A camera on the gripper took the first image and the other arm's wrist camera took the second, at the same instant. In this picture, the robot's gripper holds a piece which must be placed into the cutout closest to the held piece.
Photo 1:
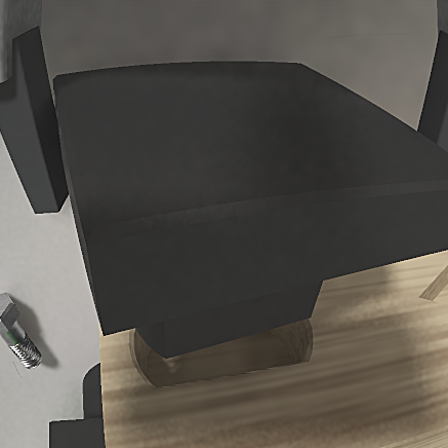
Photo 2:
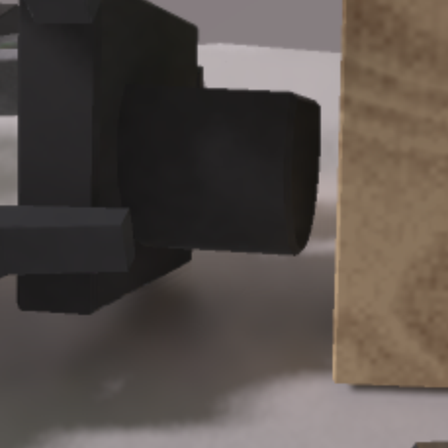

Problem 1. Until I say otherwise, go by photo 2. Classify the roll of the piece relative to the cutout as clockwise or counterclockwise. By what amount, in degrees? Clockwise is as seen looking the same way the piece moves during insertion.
counterclockwise, 11°
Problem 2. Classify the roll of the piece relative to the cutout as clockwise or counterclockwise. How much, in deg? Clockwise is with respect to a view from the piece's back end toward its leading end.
counterclockwise, 11°
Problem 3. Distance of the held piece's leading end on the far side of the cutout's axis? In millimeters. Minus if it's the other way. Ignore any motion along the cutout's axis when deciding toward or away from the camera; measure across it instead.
0.9
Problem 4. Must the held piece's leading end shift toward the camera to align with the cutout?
yes
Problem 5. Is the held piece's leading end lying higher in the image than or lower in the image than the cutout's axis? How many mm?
lower, 2.1 mm
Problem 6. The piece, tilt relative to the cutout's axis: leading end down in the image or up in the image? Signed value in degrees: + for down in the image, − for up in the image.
1
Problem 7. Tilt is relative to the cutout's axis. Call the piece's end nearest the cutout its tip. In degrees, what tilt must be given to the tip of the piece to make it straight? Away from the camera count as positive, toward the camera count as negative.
+4°
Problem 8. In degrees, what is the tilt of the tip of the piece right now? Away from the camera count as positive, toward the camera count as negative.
-4°
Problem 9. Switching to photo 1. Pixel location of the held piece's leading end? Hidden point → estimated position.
(221, 302)
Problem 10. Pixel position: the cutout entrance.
(221, 330)
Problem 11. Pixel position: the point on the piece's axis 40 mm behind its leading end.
(240, 136)
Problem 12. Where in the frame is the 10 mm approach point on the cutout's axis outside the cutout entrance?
(221, 301)
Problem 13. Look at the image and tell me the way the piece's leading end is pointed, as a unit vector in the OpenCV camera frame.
[-0.12, 0.68, 0.72]
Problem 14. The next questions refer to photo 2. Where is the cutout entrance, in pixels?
(343, 146)
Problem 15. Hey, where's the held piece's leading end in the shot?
(308, 155)
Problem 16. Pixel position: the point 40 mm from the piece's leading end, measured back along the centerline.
(115, 144)
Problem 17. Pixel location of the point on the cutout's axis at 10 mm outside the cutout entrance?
(293, 144)
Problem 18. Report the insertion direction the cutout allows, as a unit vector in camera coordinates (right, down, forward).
[1.00, 0.04, 0.00]
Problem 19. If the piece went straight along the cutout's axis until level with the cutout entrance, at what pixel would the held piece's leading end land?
(343, 156)
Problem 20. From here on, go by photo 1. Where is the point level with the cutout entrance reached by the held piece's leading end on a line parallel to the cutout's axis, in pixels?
(220, 323)
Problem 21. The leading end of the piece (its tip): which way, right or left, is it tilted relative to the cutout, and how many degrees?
Left, 4°
